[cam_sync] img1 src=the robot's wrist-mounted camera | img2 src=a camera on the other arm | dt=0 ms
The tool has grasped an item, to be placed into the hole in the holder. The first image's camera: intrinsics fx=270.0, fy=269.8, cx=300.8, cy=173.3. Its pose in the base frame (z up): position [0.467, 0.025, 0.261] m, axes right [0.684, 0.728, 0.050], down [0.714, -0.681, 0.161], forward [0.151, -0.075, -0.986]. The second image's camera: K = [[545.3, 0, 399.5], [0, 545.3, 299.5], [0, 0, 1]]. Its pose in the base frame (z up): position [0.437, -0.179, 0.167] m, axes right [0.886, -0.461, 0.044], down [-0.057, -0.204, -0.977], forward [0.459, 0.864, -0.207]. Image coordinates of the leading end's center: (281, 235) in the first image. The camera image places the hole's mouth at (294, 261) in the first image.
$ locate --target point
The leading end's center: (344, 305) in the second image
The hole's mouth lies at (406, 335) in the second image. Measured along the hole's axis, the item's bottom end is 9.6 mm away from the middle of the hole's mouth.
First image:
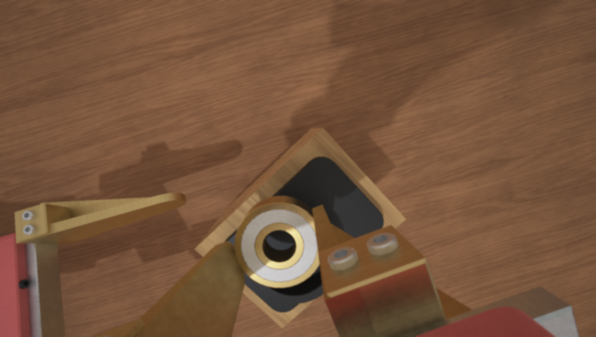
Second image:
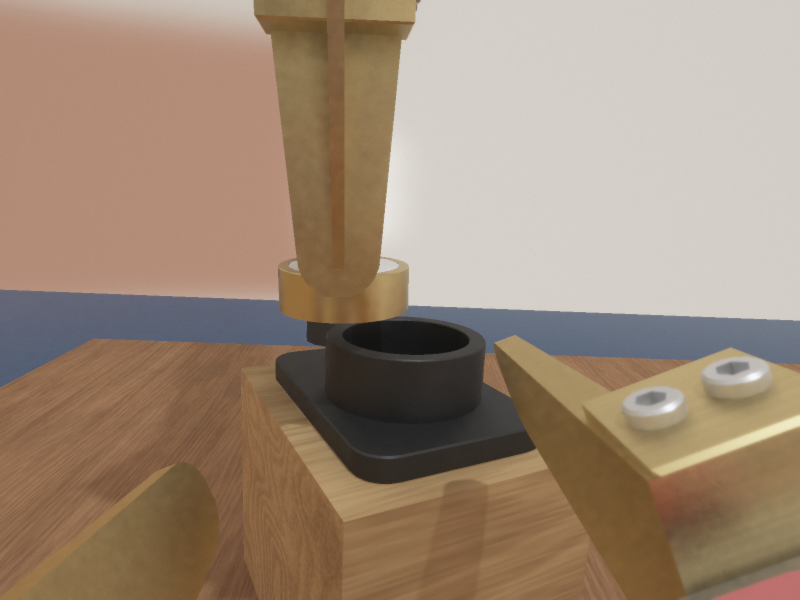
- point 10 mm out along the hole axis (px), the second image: (407, 306)
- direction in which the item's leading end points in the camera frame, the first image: [-0.02, -0.14, 0.99]
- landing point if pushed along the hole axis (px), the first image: (281, 228)
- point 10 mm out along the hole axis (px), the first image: (295, 270)
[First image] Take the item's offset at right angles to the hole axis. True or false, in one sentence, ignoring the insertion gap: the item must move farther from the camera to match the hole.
True, it must move farther from the camera.
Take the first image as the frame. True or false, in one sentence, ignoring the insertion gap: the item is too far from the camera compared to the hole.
False, it is not too far from the camera.
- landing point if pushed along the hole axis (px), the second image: (343, 333)
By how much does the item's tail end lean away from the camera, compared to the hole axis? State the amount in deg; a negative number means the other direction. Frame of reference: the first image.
-1
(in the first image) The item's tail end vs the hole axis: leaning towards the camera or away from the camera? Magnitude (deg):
towards, 1 deg
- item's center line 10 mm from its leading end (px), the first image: (279, 243)
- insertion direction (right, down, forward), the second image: [-0.04, 0.98, 0.21]
